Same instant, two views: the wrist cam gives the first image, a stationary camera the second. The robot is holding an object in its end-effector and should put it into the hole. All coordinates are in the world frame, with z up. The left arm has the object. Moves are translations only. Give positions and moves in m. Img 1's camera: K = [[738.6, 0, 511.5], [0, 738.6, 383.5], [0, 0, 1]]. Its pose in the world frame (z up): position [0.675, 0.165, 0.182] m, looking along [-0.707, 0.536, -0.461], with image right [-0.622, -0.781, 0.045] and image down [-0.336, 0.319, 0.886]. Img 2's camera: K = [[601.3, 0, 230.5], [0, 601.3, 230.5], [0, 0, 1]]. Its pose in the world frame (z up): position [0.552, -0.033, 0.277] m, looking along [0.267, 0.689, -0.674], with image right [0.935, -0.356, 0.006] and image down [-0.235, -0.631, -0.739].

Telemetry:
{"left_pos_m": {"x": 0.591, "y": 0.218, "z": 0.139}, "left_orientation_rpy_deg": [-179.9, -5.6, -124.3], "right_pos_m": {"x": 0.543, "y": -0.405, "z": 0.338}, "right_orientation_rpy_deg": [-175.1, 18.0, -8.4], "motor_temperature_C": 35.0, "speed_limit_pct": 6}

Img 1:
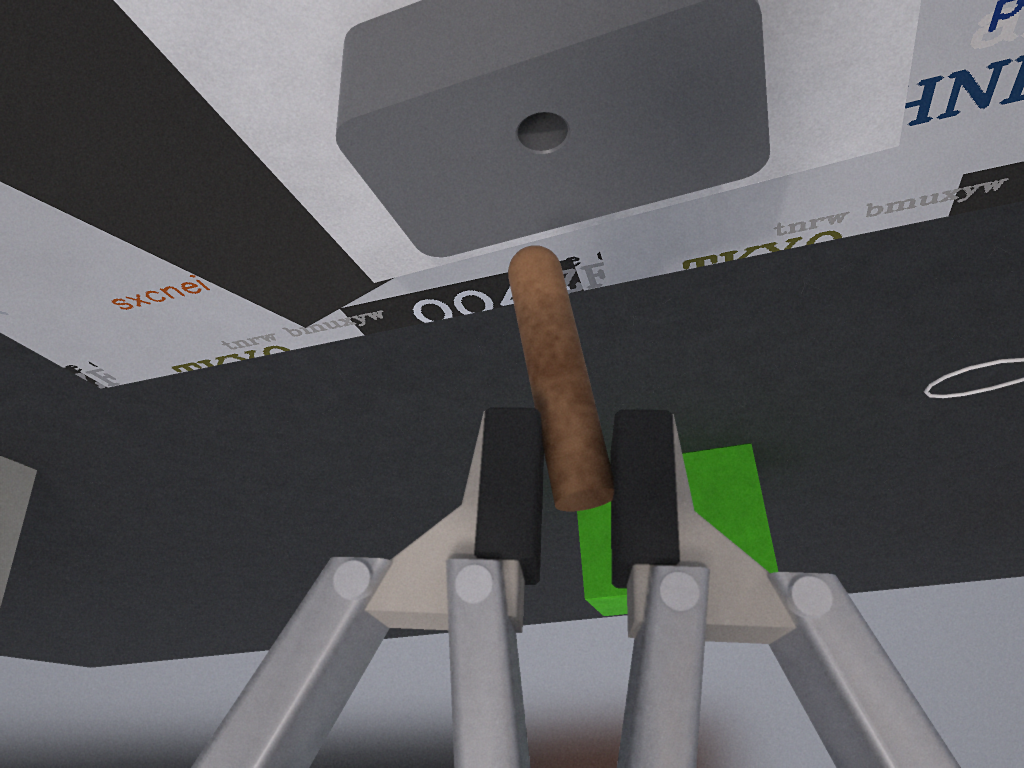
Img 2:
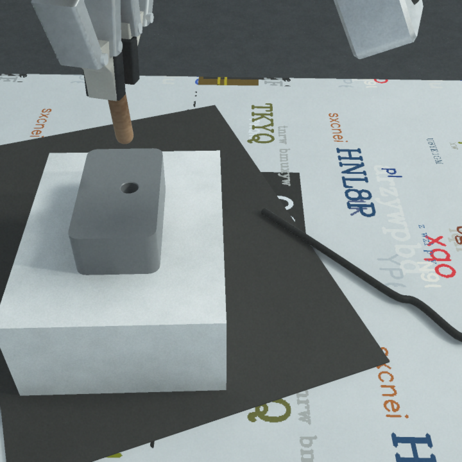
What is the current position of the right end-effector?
{"x": 0.543, "y": -0.405, "z": 0.338}
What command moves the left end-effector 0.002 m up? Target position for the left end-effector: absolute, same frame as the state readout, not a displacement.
{"x": 0.591, "y": 0.218, "z": 0.141}
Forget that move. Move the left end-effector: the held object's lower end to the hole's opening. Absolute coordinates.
{"x": 0.589, "y": 0.215, "z": 0.113}
